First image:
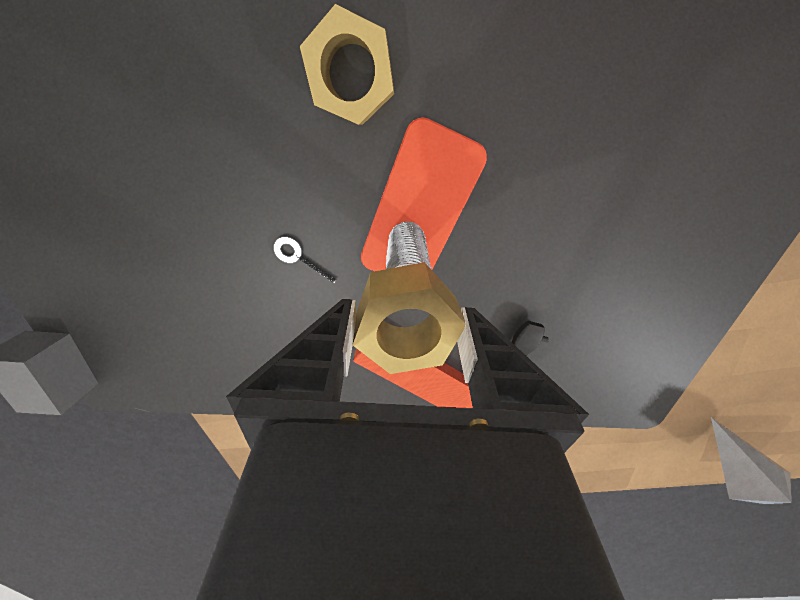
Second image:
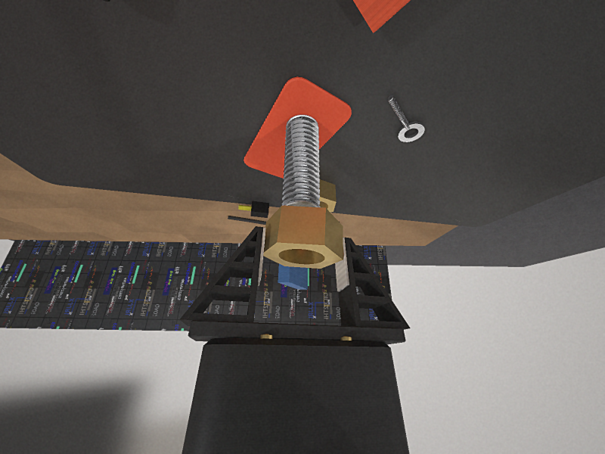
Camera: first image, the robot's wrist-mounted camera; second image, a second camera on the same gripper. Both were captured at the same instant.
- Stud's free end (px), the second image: [300, 211]
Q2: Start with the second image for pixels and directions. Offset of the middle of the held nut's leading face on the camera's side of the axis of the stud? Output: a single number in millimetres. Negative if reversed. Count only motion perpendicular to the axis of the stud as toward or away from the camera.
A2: +3.5
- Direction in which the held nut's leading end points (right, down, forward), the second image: [0.07, -0.90, 0.44]
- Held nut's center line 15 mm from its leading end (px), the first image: [407, 326]
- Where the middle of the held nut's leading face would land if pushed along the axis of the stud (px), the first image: [405, 294]
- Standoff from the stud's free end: 9.3 mm
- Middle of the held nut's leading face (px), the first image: [405, 305]
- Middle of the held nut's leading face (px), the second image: [304, 223]
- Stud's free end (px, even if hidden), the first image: [408, 287]
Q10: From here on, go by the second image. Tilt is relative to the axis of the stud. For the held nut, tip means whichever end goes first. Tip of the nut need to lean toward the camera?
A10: Yes
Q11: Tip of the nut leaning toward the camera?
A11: No
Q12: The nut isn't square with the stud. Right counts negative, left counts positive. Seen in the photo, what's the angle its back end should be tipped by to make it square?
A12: -3.4°
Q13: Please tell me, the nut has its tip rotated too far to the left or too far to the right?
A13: Too far to the right.
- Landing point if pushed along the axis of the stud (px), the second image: [304, 209]
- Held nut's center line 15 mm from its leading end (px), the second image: [302, 247]
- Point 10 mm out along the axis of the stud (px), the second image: [300, 226]
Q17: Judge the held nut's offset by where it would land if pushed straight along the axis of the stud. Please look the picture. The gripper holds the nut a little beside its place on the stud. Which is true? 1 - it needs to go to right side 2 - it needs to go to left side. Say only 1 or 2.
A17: 2
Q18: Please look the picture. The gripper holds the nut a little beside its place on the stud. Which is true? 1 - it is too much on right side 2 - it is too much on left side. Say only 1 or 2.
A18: 1
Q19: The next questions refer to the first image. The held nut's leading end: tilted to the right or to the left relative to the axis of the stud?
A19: Left
